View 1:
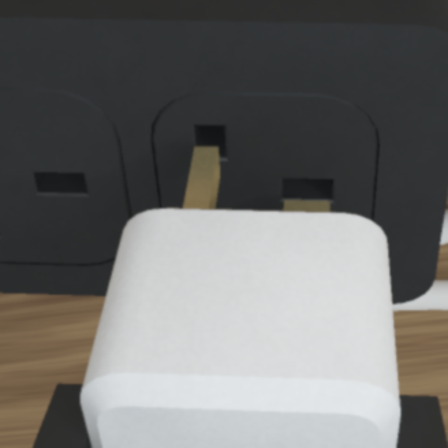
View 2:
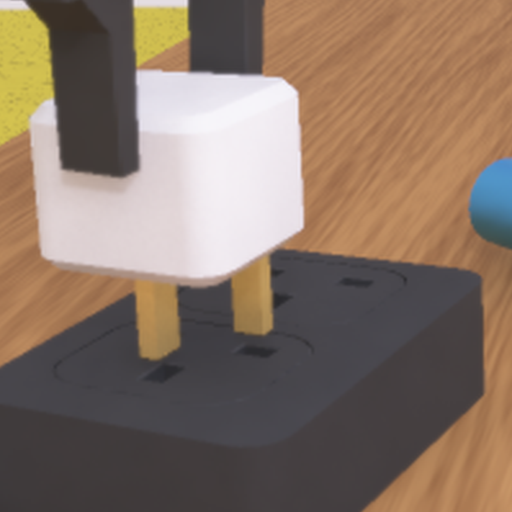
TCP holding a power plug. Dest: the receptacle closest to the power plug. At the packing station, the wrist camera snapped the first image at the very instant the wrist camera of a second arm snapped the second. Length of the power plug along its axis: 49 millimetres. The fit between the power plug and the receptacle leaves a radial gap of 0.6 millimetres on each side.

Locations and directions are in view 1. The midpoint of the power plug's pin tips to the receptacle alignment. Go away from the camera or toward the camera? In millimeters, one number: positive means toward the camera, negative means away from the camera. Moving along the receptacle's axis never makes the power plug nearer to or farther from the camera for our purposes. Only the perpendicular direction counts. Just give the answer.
+0.2
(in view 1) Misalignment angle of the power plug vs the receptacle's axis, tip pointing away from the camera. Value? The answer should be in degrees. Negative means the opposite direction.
0
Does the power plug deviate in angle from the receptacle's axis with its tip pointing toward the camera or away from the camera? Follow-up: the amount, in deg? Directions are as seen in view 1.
0°
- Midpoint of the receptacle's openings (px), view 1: (265, 189)
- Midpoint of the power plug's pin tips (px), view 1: (264, 205)
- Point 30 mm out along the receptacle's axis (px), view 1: (254, 332)
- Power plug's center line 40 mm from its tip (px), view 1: (247, 418)
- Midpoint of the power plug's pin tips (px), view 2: (180, 340)
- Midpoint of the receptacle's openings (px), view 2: (182, 358)
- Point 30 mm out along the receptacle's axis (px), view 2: (172, 210)
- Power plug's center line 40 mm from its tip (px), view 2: (167, 140)
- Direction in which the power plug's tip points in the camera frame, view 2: [0.07, 0.97, 0.25]
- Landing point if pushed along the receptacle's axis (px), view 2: (181, 358)
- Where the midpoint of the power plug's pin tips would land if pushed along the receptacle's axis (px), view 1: (265, 190)
